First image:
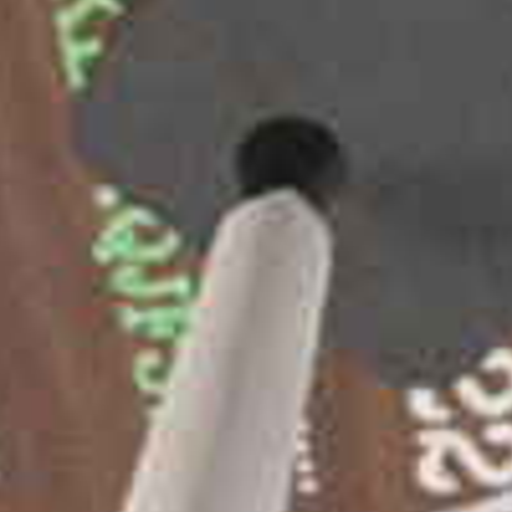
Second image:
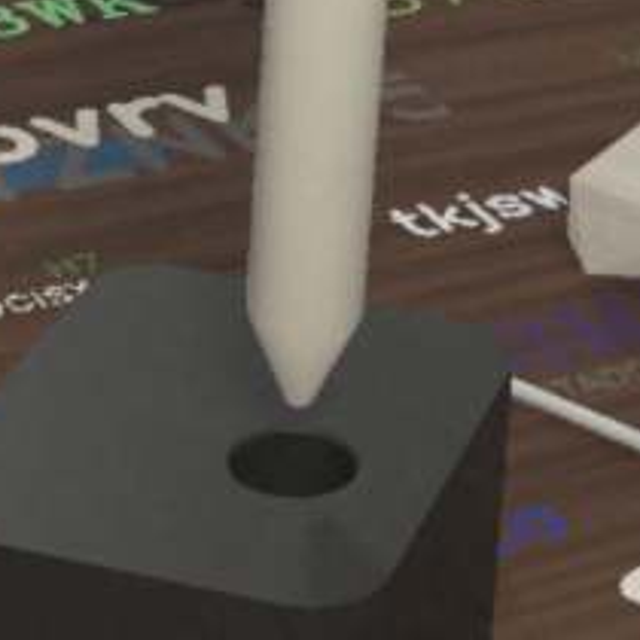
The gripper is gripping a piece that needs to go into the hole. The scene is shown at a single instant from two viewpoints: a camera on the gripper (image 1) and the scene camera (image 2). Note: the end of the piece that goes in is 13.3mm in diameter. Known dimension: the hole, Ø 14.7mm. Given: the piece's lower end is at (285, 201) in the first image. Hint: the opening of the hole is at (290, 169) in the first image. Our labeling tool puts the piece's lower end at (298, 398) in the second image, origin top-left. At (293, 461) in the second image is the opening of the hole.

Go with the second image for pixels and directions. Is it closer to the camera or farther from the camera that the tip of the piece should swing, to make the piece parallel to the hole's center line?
Closer
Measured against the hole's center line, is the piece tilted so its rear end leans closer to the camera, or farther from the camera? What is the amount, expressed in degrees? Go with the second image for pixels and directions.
2 degrees closer
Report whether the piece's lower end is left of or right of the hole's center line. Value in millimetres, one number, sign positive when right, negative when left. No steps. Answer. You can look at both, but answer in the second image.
0.1
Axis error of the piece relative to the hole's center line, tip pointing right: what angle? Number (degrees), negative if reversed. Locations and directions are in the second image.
-1
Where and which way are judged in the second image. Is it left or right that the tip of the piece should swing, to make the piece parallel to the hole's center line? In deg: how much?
1 degree right
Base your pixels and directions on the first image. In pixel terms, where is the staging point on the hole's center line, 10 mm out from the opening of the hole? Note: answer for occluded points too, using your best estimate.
(285, 207)
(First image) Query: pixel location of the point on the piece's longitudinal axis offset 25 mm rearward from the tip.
(258, 309)
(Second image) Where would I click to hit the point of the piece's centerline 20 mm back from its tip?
(309, 245)
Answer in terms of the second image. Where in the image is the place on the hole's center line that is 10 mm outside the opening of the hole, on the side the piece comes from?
(297, 384)
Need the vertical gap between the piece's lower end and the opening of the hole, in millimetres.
8.2
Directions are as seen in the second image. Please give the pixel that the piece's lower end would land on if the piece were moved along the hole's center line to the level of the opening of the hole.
(294, 461)
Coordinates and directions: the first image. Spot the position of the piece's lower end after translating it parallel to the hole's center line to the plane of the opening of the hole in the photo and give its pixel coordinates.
(290, 170)
